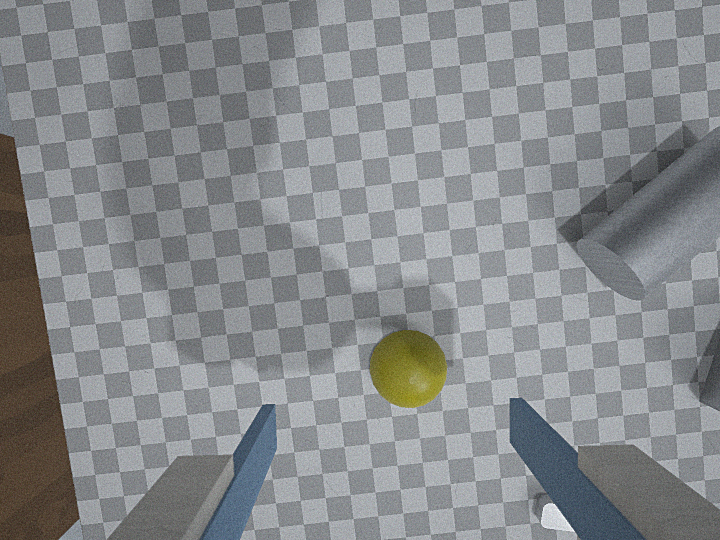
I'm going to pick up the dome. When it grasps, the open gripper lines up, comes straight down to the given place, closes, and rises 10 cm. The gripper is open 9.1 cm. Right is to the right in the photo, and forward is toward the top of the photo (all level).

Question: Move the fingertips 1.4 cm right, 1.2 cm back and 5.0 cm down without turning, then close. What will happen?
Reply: It slips out of the fingers as they lift.
